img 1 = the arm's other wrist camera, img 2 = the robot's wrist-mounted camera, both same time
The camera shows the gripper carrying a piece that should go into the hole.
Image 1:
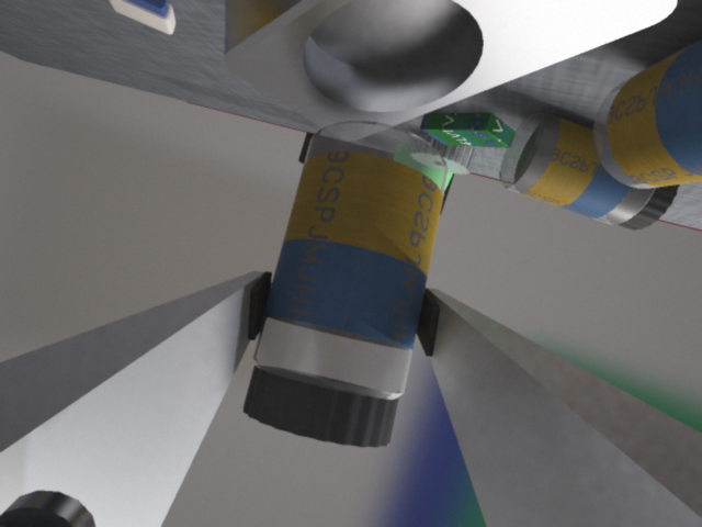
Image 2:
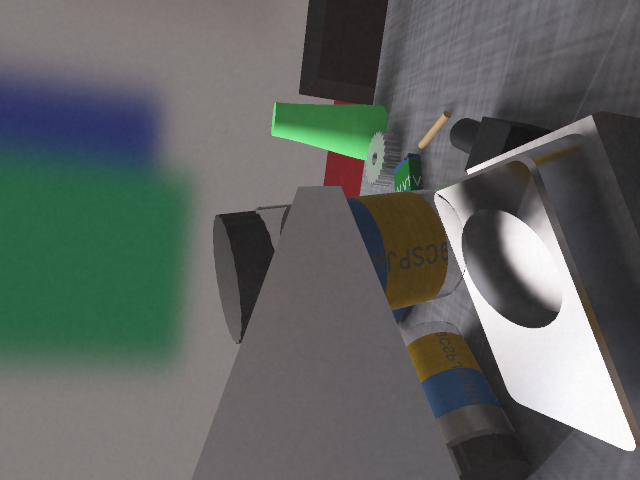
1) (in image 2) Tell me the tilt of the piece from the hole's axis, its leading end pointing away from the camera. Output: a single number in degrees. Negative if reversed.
11

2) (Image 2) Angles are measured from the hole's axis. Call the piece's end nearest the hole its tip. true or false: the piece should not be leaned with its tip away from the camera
true

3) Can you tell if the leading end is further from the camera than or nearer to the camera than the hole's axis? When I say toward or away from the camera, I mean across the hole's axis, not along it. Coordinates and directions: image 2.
further

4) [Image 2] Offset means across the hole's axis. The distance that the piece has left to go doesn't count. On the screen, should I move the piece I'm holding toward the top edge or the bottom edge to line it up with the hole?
bottom

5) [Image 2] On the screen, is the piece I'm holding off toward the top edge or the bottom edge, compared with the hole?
top

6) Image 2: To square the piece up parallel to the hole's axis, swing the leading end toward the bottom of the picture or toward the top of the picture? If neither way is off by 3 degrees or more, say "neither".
up

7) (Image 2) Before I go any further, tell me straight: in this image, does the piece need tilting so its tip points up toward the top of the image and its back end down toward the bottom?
Yes
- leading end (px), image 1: (379, 156)
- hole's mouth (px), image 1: (392, 63)
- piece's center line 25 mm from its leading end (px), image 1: (362, 230)
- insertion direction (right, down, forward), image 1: [-0.04, -0.98, 0.18]
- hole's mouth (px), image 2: (504, 268)
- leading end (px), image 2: (430, 243)
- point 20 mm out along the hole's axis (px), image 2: (461, 289)
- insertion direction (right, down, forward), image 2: [0.90, -0.35, 0.25]
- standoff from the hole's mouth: 15 mm
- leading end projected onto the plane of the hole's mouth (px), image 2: (459, 231)
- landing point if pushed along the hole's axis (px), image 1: (377, 114)

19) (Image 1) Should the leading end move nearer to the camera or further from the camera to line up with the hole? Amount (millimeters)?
nearer, 25 mm
